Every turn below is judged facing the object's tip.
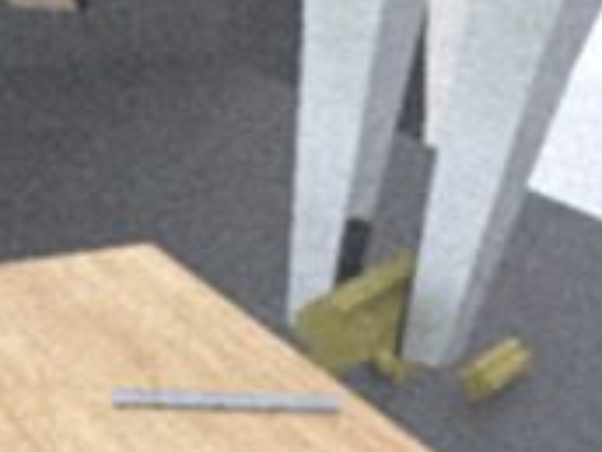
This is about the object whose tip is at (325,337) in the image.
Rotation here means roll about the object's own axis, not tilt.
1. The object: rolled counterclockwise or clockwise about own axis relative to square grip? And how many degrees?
clockwise, 15°

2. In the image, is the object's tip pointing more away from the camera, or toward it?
toward

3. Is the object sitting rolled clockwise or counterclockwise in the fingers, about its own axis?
clockwise
